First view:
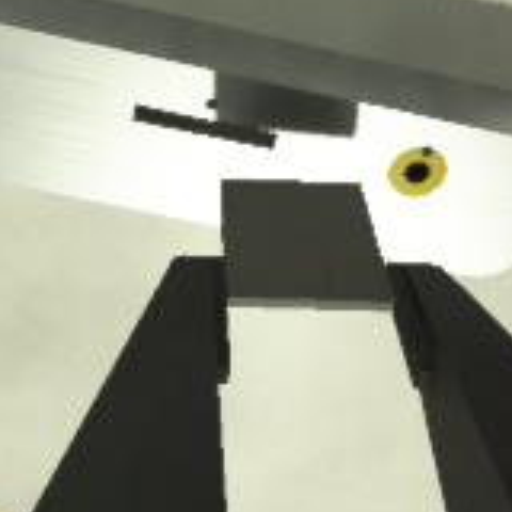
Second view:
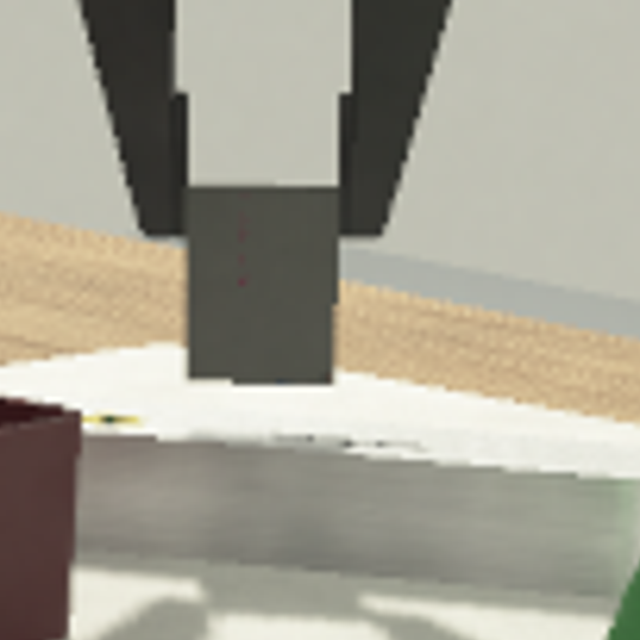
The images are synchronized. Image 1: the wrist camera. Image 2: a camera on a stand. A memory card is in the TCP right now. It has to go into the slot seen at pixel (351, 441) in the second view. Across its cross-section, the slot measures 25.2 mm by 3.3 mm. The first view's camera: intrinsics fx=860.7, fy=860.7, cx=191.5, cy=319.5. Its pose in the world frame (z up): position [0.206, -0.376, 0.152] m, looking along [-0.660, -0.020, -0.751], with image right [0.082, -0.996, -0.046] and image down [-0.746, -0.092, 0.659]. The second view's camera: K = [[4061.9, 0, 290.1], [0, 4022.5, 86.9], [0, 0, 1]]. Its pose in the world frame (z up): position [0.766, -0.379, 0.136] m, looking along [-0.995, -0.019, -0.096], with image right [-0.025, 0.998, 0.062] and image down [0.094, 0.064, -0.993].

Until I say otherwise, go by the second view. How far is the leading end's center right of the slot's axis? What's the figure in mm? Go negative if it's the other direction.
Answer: -15
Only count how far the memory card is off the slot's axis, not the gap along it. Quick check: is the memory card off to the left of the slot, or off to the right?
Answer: It's off to the left.
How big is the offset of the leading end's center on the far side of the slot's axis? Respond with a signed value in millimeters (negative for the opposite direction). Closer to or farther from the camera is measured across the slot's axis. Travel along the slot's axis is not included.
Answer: 5
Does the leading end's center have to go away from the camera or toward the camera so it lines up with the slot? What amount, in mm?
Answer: toward, 5 mm
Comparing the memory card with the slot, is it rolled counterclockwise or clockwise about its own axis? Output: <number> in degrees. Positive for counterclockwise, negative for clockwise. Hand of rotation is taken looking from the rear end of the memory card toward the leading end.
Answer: 9
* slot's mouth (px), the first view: (205, 127)
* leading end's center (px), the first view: (289, 184)
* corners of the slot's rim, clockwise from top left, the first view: (134, 103), (279, 134), (273, 150), (131, 120)
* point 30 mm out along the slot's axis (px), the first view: (198, 228)
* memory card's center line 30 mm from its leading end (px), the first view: (309, 295)
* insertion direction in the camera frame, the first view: [0.05, -0.66, 0.75]
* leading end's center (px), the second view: (260, 382)
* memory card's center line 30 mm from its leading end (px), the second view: (262, 197)
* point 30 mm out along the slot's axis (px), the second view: (363, 255)
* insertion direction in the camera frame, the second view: [-0.06, 0.99, 0.10]
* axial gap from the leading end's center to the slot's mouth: 8 mm
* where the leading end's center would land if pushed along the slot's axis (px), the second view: (257, 429)
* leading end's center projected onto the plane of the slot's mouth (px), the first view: (287, 160)
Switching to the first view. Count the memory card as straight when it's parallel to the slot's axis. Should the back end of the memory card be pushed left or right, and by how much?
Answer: Left, 3°
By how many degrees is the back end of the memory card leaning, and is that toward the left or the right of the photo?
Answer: 3°, toward the right.
